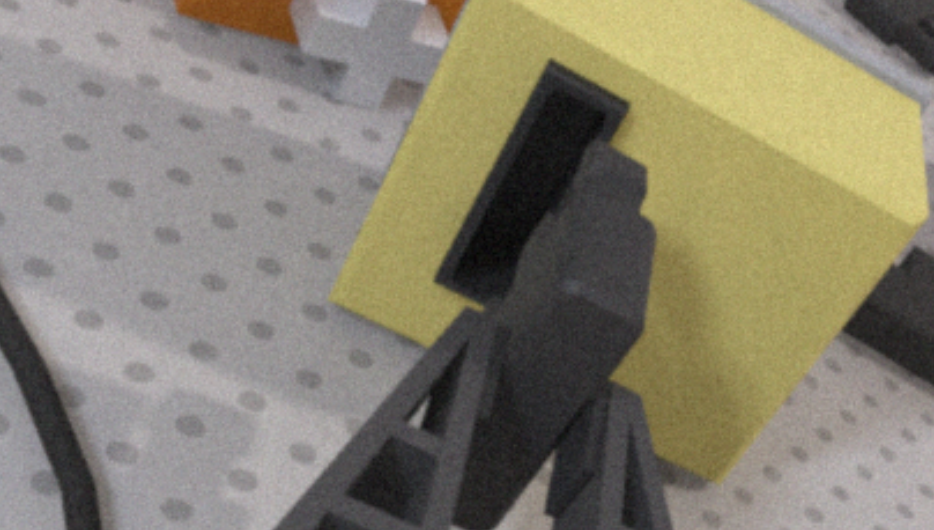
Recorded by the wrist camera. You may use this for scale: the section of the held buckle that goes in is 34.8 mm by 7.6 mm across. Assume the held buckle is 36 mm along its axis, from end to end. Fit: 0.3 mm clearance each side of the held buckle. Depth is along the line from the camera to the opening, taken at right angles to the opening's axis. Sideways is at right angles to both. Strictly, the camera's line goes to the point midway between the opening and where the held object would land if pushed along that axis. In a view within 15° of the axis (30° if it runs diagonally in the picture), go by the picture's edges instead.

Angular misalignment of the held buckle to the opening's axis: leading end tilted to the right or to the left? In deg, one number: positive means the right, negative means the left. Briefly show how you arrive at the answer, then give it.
Leading end at (561, 242)
30 mm back along its center line: (527, 389)
If it were straight, that would be at (517, 384)
The difference has a component of 12.0 px to the right
At about 9.14 px/mm, that's 12.0 / 9.14 = 1.3 mm
Its tail end leans asin(1.3 / 30) = 2° that way, so its leading end points to the left
Answer: -2

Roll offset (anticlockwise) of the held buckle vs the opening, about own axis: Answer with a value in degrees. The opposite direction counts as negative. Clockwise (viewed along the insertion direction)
-3

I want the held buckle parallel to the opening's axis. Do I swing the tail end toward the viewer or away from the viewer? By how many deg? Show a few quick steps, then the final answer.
Leading end at (561, 242)
30 mm back along its center line: (527, 389)
If it were straight, that would be at (517, 384)
The difference has a component of 2.2 px away from the viewer
At about 6.97 px/mm, that's 2.2 / 6.97 = 0.3 mm
Its tail end leans asin(0.3 / 30) = 1° that way, so its leading end points toward the viewer
Answer: 1° toward

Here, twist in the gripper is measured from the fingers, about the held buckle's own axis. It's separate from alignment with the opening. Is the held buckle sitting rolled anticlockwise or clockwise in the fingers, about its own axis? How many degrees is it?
1° anticlockwise

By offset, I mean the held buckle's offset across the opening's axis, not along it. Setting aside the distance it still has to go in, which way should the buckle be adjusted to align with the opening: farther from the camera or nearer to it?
Farther

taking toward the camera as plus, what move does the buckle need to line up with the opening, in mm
-4.8 mm
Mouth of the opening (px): (525, 201)
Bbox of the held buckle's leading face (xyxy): [480, 136, 649, 337]
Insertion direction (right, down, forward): [0.04, -0.62, 0.78]
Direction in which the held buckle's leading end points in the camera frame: [0.00, -0.65, 0.76]
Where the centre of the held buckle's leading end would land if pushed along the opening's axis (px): (578, 188)
